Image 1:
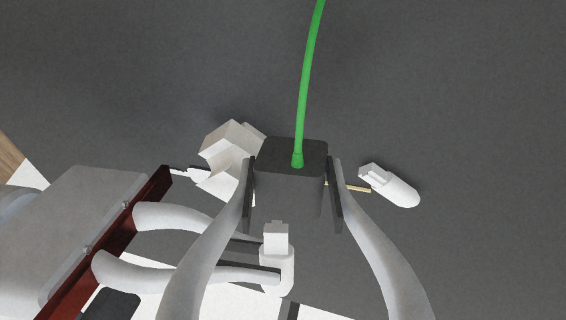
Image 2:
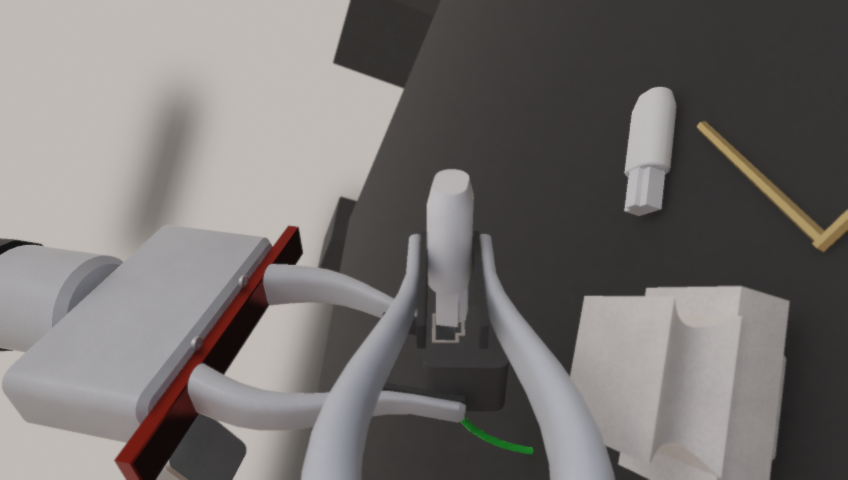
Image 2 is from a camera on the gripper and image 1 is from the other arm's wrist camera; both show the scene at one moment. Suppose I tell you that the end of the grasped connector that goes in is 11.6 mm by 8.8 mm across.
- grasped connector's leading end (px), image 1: (276, 227)
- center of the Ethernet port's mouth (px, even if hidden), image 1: (296, 206)
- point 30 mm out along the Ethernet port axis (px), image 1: (294, 252)
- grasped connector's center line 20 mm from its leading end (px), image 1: (276, 256)
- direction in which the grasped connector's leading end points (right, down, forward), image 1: [0.00, -0.82, -0.57]
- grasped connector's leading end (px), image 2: (449, 313)
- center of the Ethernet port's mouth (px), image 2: (445, 327)
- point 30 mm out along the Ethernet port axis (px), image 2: (445, 259)
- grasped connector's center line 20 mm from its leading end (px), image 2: (450, 263)
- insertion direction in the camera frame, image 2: [0.02, 0.81, 0.59]
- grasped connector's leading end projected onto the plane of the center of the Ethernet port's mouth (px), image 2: (449, 348)
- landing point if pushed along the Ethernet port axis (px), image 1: (275, 202)
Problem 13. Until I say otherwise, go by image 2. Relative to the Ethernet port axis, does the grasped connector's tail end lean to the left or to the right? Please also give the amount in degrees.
0°
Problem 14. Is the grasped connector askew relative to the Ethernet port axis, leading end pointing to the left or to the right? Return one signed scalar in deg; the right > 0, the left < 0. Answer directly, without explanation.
0
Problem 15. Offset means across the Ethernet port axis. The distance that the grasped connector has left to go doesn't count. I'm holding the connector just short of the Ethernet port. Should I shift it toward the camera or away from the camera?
I should shift it away from the camera.
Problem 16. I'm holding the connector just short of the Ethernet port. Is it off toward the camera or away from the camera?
It's off toward the camera.
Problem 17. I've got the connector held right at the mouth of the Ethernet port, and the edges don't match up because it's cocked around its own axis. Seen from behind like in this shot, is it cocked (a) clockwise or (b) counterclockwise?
a
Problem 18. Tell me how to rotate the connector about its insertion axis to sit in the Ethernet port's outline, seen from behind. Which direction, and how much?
Counterclockwise, 9 degrees
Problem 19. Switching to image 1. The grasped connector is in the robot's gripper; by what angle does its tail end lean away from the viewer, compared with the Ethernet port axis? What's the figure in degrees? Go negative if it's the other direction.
0
